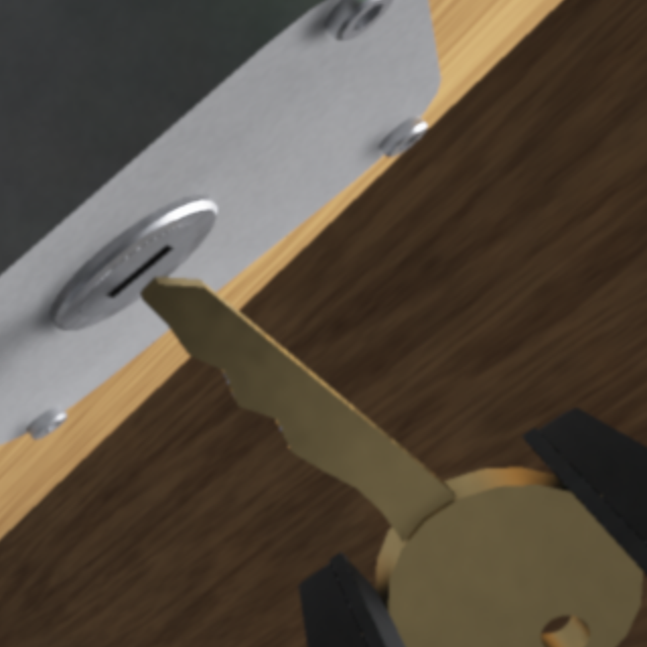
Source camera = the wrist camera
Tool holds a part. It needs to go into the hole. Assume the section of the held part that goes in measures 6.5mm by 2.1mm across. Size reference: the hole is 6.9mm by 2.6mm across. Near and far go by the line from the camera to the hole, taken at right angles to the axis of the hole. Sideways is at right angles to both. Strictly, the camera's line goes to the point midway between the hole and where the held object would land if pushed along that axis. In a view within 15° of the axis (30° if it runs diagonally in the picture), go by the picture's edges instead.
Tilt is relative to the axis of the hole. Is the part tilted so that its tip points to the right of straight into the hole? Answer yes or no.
no
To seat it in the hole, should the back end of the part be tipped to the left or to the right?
left
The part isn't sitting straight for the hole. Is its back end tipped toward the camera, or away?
Away
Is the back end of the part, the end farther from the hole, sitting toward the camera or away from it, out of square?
Away from it
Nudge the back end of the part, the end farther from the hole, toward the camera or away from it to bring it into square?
Toward the camera
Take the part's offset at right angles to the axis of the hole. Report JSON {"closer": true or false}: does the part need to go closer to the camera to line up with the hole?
{"closer": false}
